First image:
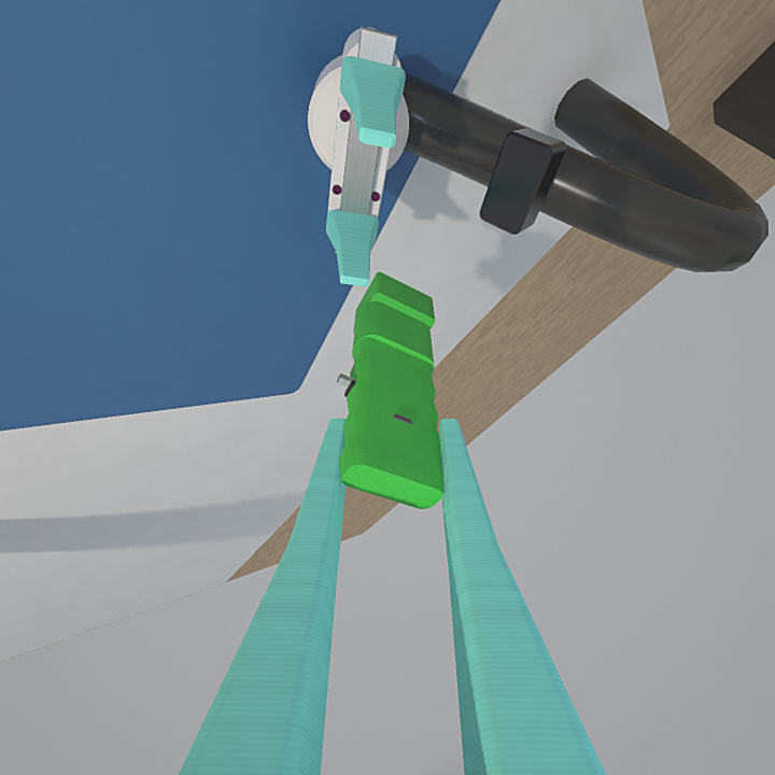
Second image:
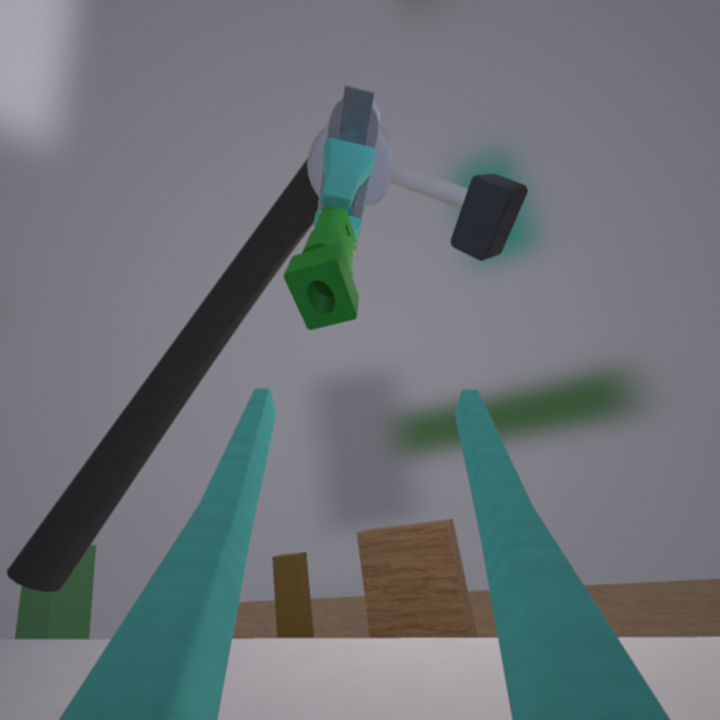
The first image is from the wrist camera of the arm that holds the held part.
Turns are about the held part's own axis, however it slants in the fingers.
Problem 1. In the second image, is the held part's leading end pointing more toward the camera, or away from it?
Toward
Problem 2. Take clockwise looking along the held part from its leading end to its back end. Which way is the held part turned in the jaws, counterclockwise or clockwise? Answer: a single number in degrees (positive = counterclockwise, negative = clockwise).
29
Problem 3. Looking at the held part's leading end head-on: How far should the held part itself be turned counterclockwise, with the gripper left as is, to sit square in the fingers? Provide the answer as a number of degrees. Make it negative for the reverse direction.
-29
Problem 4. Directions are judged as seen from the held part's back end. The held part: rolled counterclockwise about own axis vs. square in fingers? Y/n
No
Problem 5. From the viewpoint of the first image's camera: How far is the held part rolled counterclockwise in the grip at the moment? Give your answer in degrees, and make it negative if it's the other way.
-29
